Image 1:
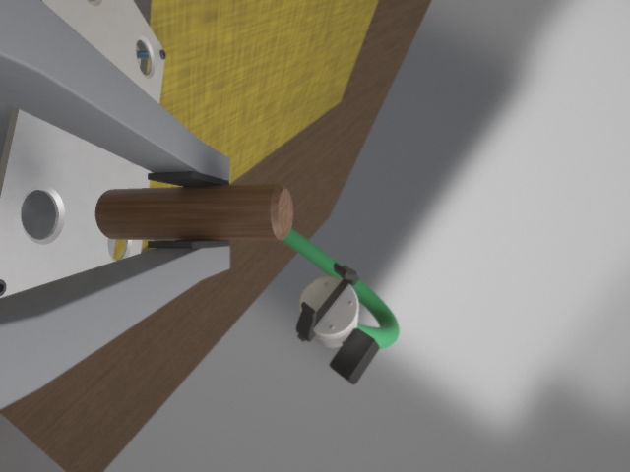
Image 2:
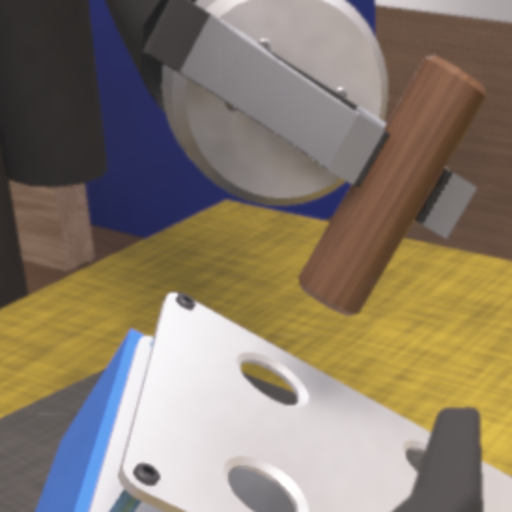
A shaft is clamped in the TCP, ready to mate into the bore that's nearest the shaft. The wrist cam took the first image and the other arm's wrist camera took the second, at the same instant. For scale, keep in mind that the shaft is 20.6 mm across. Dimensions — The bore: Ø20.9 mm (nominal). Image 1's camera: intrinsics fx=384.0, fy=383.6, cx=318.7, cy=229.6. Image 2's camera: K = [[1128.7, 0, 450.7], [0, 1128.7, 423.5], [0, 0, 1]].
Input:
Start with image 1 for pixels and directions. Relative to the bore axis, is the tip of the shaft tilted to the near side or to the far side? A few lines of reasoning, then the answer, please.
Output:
If it were straight, the shaft would be seen about 60° from end-on
It's seen about 48° from end-on
Its rear end leans 60 - 48 = 12° to the near side, so its tip points to the far side
Answer: far side
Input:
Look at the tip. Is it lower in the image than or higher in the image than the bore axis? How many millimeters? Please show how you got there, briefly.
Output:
Tip at (111, 214), bore at (44, 214)
Gap along the axis ≈ 29.4 mm
Pushed straight in, it lands at (41, 213)
Its miss has a component of 1.3 px toward the top of the picture
Scale that way ≈ 2.42 px/mm
Offset = 1.3 / 2.42 = 0.5 mm
Answer: 0.5 mm higher
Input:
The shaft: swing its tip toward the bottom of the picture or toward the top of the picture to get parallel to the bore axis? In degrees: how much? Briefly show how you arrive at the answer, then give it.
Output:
Tip at (111, 214)
50 mm back along its center line: (222, 212)
If it were straight, that would be at (232, 216)
The difference has a component of 3.1 px toward the top of the picture
At about 2.56 px/mm, that's 3.1 / 2.56 = 1.2 mm
Its rear end leans asin(1.2 / 50) = 1° that way, so its tip points toward the bottom of the picture
Answer: 1° up
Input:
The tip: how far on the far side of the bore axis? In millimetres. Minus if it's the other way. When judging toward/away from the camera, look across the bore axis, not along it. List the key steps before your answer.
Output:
Image 1: tip at (111, 214), bore at (44, 214)
Image 2: tip at (325, 301), bore at (272, 379)
Let g be the gap along the axis, d the offset away from image 1's camera, and s the offset downward in image 1
s ≈ -0.5 mm
In image 1 it looks 22.3 mm out along the axis: 0.8 g + 0.61 d = 22.3
In image 2 it looks 27.5 mm out along the axis: 0.91 g - 0.37 d - 0.2 s = 27.5
Solving: g = 29.3 mm, d = -1.9 mm
Answer: -1.9
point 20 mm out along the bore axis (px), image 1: (91, 215)
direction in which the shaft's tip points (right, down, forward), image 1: [-0.97, 0.00, 0.24]
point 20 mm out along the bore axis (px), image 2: (308, 328)
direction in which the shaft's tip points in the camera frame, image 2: [-0.52, 0.84, 0.18]
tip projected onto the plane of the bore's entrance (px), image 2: (273, 376)
